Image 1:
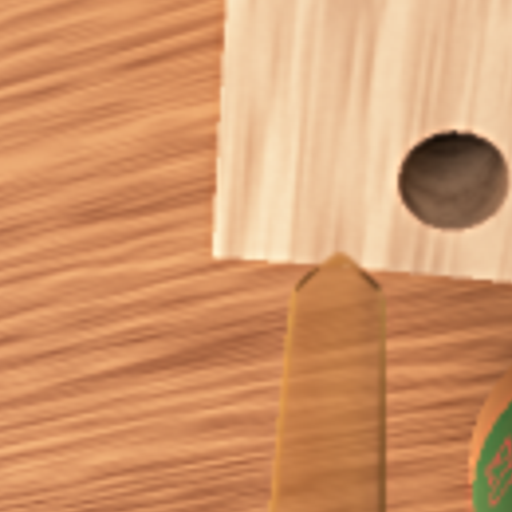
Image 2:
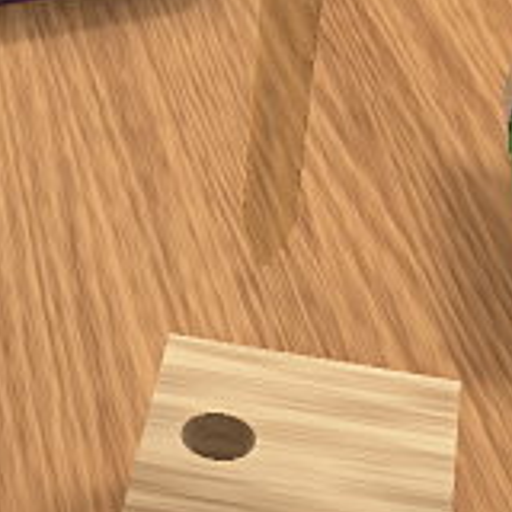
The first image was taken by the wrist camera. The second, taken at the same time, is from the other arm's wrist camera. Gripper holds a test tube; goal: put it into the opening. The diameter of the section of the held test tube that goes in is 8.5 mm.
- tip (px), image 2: x=264, y=262
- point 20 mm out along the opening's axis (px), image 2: x=229, y=335
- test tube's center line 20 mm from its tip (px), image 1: x=333, y=387
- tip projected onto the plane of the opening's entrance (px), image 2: x=247, y=393
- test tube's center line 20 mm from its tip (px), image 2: x=276, y=146
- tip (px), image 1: x=339, y=261
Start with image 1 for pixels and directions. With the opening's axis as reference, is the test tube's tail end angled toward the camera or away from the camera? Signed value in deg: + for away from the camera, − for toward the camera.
1
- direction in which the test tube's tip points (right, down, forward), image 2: [-0.11, 0.69, 0.72]
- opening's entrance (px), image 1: x=454, y=181
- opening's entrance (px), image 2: x=218, y=436
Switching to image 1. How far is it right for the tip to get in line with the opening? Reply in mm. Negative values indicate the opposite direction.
12.0
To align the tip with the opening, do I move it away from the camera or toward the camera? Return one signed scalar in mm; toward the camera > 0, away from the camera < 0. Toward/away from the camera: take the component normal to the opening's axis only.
-5.4
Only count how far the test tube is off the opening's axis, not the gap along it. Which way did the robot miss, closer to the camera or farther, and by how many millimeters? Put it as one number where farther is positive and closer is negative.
-5.4 mm
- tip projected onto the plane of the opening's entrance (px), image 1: x=341, y=144
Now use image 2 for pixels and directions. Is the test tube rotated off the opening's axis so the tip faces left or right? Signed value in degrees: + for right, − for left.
1
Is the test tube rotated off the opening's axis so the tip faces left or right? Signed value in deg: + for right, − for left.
1
